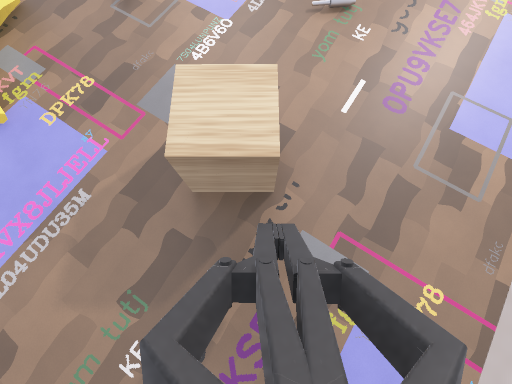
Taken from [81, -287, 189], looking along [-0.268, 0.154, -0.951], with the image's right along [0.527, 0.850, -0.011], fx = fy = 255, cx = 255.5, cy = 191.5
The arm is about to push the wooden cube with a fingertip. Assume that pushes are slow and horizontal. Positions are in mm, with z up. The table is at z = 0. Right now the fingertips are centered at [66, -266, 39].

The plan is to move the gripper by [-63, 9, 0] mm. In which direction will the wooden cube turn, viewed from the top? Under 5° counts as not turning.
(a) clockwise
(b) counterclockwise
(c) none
c

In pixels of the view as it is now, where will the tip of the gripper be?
[234, 145]

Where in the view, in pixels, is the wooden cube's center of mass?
[230, 135]
